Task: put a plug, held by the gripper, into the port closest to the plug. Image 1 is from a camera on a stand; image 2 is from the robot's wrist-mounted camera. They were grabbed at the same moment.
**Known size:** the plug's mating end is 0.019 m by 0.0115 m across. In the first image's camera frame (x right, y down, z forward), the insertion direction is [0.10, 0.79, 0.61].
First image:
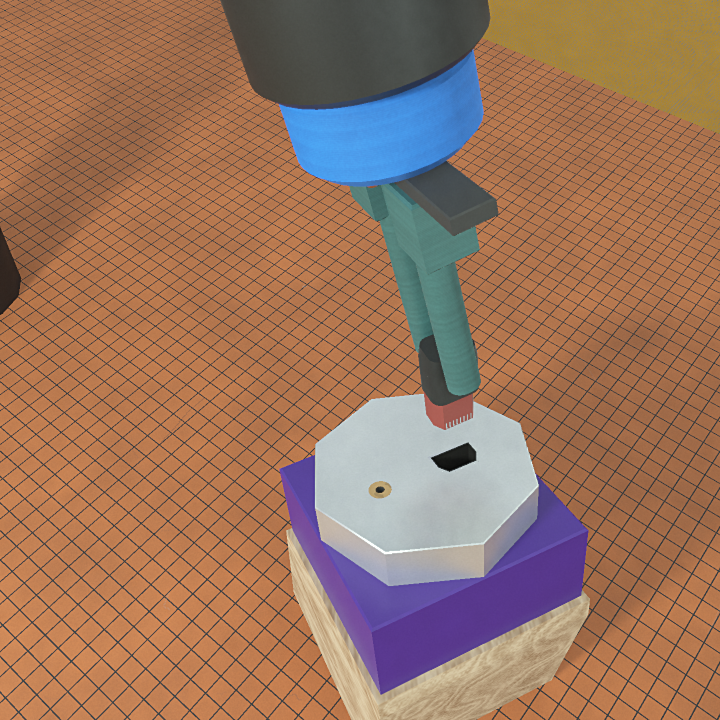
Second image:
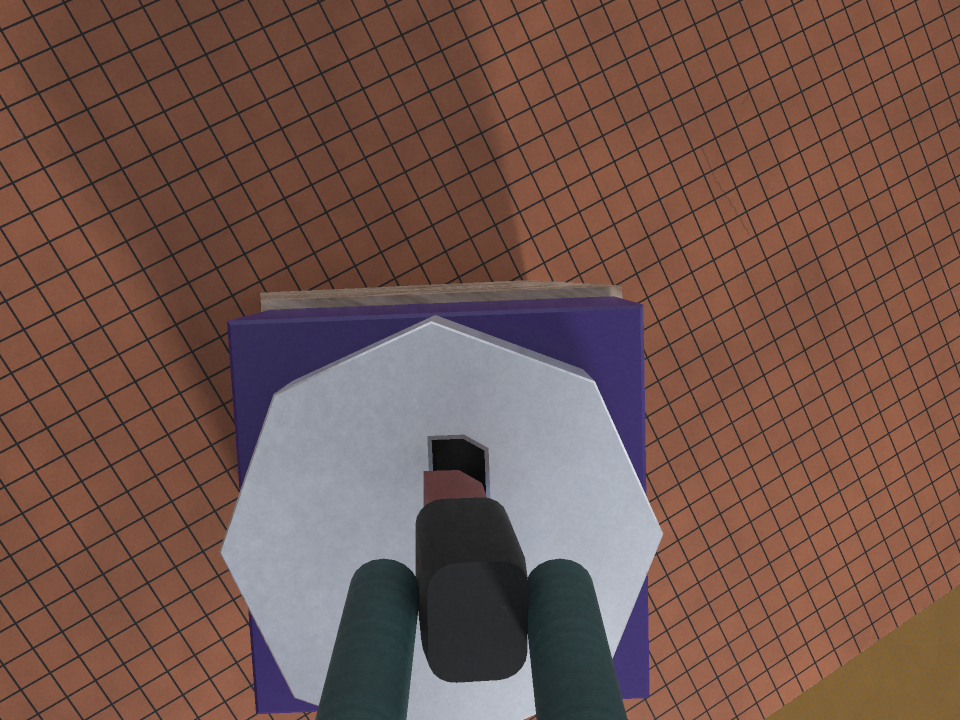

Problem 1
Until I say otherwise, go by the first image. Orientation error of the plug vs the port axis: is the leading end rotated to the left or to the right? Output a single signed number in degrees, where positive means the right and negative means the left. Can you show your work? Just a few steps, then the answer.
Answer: Leading end at (452, 415)
10 mm back along its center line: (451, 399)
If it were straight, that would be at (451, 397)
The difference has a component of 0.7 px to the left
At about 2.43 px/mm, that's 0.7 / 2.43 = 0.3 mm
Its rear end leans asin(0.3 / 10) = 2° that way, so its leading end points to the right
Final answer: 2
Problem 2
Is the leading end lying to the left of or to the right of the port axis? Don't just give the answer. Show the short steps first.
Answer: Leading end at (452, 415), port at (456, 458)
Gap along the axis ≈ 24.6 mm
Pushed straight in, it lands at (454, 457)
Its miss has a component of 2.1 px to the left
Scale that way ≈ 2.29 px/mm
Offset = 2.1 / 2.29 = 0.9 mm
Final answer: Left
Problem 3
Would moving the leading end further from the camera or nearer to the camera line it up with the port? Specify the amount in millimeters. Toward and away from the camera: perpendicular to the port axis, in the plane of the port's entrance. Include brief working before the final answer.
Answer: The first image: leading end at (452, 415), port at (456, 458)
The second image: leading end at (452, 515), port at (459, 480)
Let g be the gap along the axis, d the offset away from the first image's camera, and s the offset to the right in the first image
s ≈ -0.9 mm
In the first image it looks 17.9 mm out along the axis: 0.71 g + 0.71 d = 17.9
In the second image it looks -1.0 mm across the axis (right is positive): -0.92 d + 0.4 s = -1.0
Solving: g = 24.5 mm, d = 0.7 mm
Final answer: Nearer, 0.7 mm
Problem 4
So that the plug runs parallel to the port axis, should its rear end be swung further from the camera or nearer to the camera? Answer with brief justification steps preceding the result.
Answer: If it were straight, the plug would be seen about 48° from end-on
It's seen about 40° from end-on
Its rear end leans 48 - 40 = 8° nearer to the camera, so its leading end points further from the camera
Final answer: Further
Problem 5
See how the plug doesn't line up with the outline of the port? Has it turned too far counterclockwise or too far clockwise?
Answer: clockwise
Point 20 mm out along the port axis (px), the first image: (455, 424)
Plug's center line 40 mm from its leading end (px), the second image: (476, 614)
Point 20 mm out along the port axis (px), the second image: (458, 505)
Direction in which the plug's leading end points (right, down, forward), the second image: [-0.12, -0.20, 0.97]
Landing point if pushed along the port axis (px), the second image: (455, 482)
